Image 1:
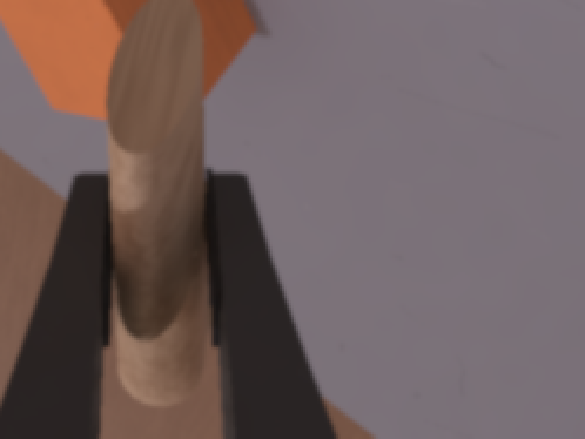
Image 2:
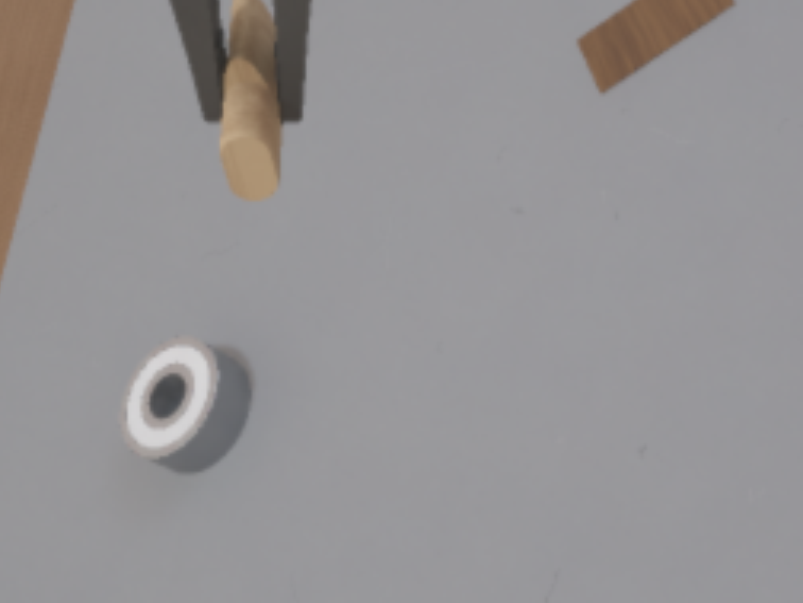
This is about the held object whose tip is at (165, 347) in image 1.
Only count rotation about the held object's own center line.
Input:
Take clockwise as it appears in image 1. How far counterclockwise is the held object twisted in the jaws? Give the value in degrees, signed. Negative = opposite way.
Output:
-9
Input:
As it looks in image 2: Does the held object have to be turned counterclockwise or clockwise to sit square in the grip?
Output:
Clockwise
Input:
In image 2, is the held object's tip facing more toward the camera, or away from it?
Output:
Toward
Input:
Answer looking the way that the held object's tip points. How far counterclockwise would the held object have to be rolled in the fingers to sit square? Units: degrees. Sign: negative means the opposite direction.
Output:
9
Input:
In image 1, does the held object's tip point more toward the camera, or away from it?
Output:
Away
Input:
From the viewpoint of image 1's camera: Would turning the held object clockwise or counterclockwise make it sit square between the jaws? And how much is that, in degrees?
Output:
9 degrees counterclockwise
